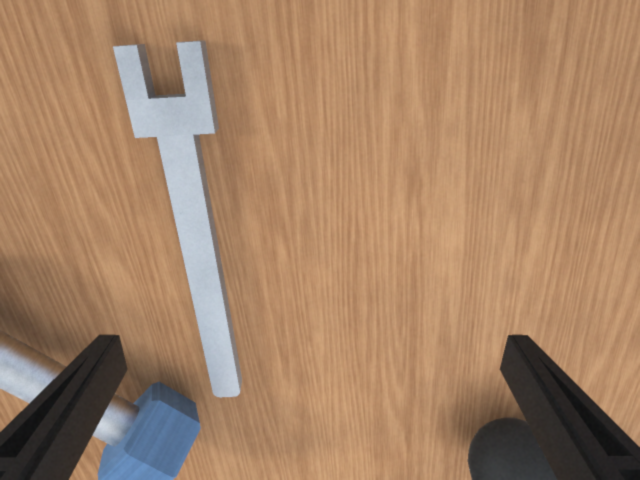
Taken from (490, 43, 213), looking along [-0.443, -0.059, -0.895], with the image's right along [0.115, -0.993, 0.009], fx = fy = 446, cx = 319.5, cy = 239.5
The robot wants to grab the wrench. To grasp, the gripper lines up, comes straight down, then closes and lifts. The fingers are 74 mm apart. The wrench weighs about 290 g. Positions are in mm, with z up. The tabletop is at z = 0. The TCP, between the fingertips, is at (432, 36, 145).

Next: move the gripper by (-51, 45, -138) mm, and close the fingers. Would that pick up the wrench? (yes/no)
yes
